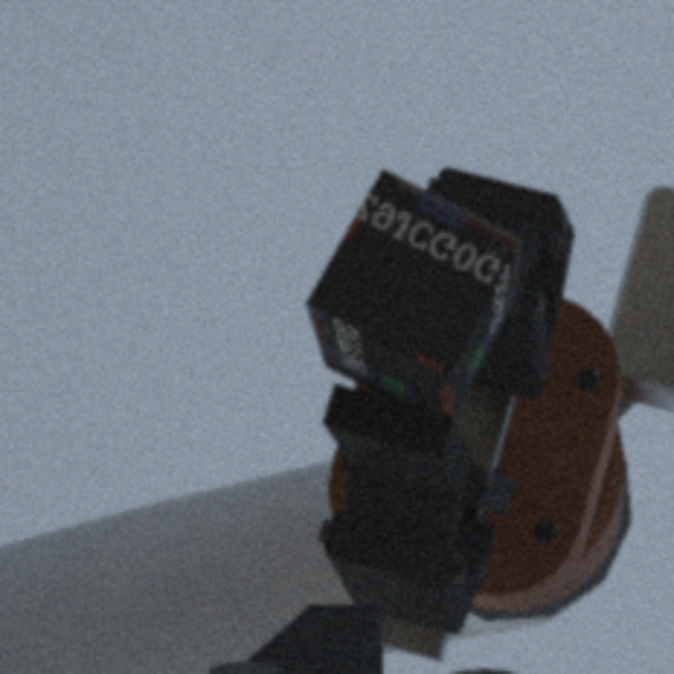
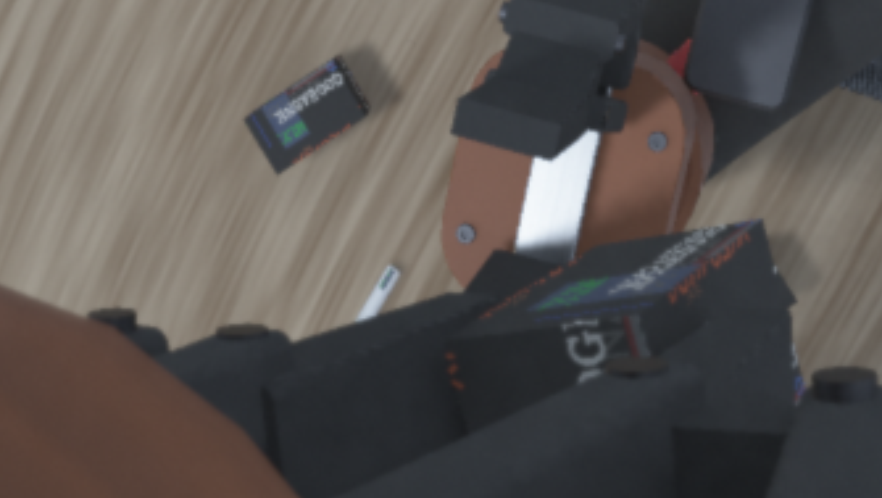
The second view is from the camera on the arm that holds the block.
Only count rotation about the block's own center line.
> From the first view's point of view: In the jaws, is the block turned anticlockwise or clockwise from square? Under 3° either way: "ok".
Clockwise

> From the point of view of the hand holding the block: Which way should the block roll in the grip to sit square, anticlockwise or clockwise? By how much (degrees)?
Clockwise, 11°

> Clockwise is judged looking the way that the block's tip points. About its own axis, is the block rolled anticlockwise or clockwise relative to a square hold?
Anticlockwise
